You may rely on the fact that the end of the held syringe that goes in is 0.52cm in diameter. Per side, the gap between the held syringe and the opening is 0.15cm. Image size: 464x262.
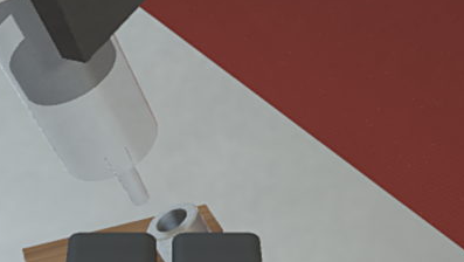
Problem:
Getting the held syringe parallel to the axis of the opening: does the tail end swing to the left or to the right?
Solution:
left
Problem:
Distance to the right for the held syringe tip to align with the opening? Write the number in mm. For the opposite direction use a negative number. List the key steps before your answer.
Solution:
Leading end at [140, 199], opening at [171, 220]
Gap along the axis ≈ 8.5 mm
Pushed straight in, it lands at [158, 226]
Its miss has a component of 14.6 px to the left
Scale that way ≈ 4.25 px/mm
Offset = 14.6 / 4.25 = 3.4 mm
Answer: 3.4
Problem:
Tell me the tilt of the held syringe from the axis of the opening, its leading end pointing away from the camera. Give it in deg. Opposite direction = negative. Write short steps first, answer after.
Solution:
If it were straight, the held syringe would be seen about 63° from end-on
It's seen about 49° from end-on
Its tail end leans 63 - 49 = 14° nearer to the camera, so its leading end points further from the camera
Answer: 14
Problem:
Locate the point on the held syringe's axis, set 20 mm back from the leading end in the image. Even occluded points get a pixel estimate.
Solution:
[106, 136]
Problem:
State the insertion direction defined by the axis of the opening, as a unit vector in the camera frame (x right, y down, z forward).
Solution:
[0.46, 0.70, 0.55]
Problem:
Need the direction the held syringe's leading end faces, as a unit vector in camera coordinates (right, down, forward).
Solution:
[0.34, 0.59, 0.73]
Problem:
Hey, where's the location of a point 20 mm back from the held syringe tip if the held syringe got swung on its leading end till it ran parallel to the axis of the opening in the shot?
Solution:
[96, 129]
